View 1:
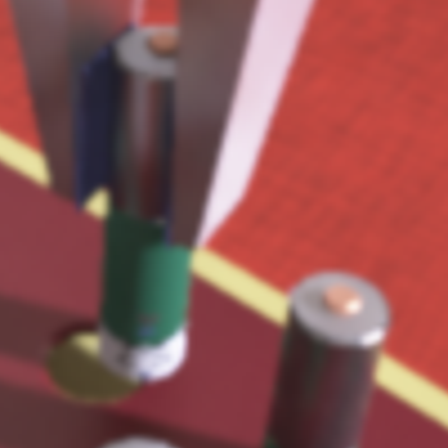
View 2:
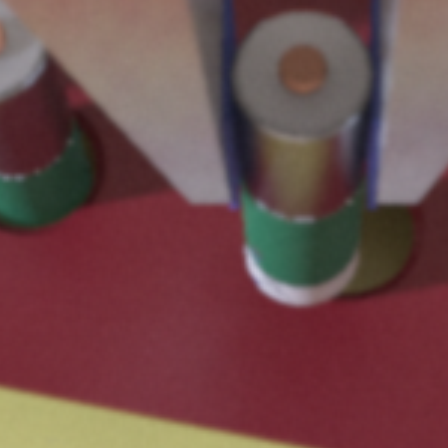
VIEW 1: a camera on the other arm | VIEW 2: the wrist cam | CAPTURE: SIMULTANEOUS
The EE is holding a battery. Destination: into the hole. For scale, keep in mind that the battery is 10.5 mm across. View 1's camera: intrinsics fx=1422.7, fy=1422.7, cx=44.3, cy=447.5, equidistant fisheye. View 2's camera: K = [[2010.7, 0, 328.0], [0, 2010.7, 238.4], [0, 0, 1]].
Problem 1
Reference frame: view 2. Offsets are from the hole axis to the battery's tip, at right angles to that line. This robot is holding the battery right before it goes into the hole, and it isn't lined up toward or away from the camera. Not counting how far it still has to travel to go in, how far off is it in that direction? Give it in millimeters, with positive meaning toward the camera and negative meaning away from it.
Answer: +3 mm
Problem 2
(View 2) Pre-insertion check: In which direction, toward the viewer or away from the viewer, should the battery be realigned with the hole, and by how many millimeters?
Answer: Away from the viewer, 3 mm
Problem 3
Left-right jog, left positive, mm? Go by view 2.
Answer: -4 mm
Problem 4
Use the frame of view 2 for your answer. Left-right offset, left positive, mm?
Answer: 4 mm
